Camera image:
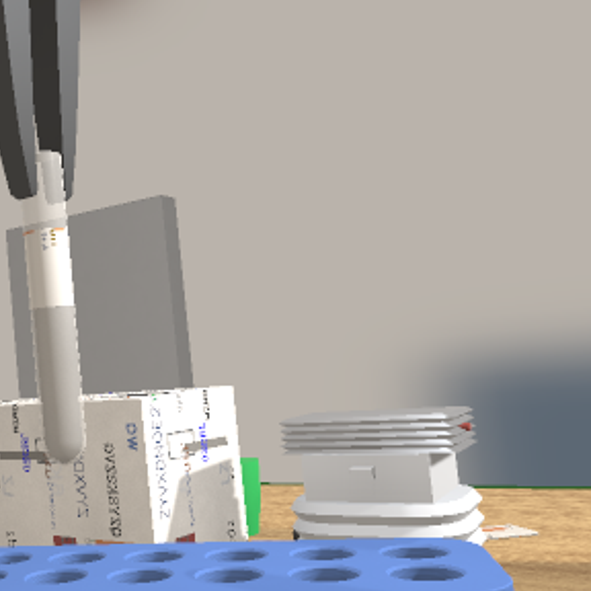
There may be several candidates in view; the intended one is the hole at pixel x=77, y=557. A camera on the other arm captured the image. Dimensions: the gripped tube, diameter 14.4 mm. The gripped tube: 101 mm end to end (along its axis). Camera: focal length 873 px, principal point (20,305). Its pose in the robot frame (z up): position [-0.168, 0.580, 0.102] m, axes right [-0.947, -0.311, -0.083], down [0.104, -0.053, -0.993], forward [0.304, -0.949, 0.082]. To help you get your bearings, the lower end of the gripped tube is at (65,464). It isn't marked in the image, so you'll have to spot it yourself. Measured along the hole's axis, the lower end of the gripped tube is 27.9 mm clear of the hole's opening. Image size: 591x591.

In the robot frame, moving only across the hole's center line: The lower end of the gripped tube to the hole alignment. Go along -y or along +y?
+y

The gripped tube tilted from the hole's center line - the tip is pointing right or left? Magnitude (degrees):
0 degrees

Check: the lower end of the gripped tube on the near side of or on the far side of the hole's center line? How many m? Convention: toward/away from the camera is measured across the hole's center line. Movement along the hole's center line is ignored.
Hard to tell from this view: somewhere between 0.0060 m to the far side and 0.0190 m to the far side. A closer look or another angle would help.

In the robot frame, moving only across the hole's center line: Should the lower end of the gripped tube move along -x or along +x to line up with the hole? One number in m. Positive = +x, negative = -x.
-0.0033

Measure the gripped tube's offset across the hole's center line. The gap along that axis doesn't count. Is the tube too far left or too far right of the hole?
left

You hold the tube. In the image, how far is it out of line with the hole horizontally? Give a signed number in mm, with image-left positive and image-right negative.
+1.1 mm

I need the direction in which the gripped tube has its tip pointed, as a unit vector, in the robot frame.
[0.00, 0.00, -1.00]

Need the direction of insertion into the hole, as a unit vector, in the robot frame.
[0.00, 0.00, -1.00]
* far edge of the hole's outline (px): (76,551)
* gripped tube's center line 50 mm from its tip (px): (52,309)
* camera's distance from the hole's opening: 28.2 cm
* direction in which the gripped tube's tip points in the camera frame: [0.08, 0.99, -0.08]
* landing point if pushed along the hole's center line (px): (73,551)
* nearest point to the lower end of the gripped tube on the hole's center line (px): (69,466)
